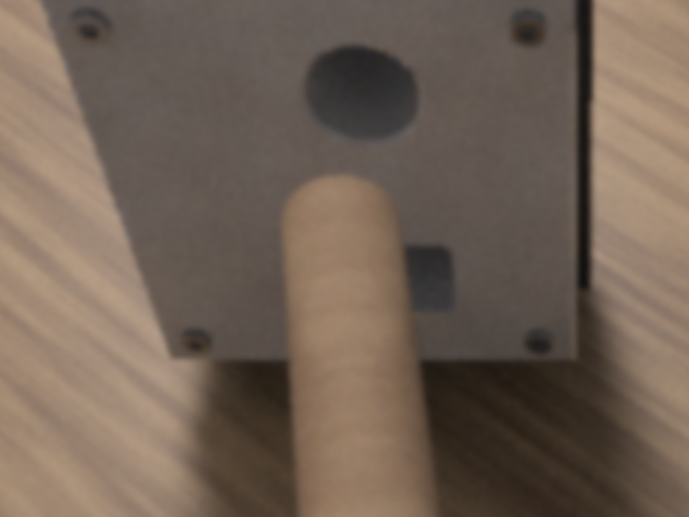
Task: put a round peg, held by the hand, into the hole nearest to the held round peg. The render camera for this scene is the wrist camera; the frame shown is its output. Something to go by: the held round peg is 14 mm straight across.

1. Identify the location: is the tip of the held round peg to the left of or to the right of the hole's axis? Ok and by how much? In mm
left, 0.7 mm
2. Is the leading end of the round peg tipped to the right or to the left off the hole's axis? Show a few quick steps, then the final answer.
Leading end at (339, 213)
30 mm back along its center line: (357, 391)
If it were straight, that would be at (312, 406)
The difference has a component of 42.4 px to the right
At about 9.44 px/mm, that's 42.4 / 9.44 = 4.5 mm
Its rear end leans asin(4.5 / 30) = 9° that way, so its leading end points to the left
Final answer: left
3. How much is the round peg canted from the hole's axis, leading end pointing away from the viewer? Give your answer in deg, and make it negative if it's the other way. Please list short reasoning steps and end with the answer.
If it were straight, the round peg would be seen about 44° from end-on
It's seen about 39° from end-on
Its rear end leans 44 - 39 = 5° toward the viewer, so its leading end points away from the viewer
Final answer: 5
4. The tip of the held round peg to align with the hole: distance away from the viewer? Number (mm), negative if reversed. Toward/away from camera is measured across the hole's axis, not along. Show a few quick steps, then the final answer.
Leading end at (339, 213), hole at (362, 97)
Gap along the axis ≈ 17.8 mm
Pushed straight in, it lands at (353, 116)
Its miss has a component of 20.0 px away from the viewer
Scale that way ≈ 6.28 px/mm
Offset = 20.0 / 6.28 = 3.2 mm
Final answer: -3.2
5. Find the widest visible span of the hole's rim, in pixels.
119 px
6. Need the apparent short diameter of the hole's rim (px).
92 px
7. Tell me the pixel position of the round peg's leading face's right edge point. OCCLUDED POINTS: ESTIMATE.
(381, 216)
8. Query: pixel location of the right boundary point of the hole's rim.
(419, 108)
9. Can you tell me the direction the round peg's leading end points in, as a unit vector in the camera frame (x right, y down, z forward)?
[-0.17, -0.77, 0.61]
